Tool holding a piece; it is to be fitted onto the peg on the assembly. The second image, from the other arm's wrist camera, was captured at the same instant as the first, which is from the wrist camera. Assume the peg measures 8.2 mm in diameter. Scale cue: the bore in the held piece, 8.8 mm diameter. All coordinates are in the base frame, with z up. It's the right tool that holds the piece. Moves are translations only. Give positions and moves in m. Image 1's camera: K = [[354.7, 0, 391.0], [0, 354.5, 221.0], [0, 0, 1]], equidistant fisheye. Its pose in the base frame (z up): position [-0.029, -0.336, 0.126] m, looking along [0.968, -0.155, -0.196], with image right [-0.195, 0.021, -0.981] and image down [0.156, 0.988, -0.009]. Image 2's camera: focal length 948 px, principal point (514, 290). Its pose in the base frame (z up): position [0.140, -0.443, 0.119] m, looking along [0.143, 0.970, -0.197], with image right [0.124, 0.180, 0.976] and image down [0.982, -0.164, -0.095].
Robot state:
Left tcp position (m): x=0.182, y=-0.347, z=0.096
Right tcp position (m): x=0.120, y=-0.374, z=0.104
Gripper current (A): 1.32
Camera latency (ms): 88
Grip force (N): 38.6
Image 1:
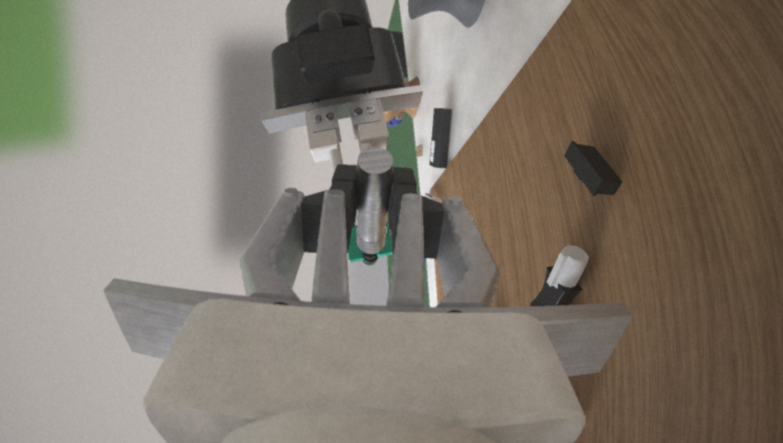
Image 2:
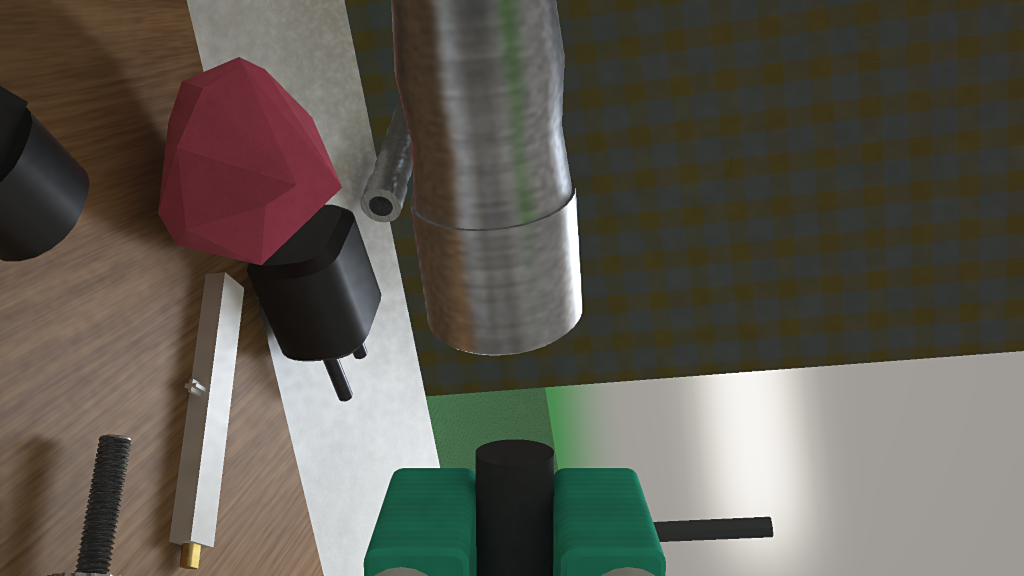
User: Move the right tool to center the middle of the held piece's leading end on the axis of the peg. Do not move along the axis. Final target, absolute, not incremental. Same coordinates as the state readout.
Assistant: x=0.120, y=-0.370, z=0.104
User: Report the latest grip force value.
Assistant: 38.6 N
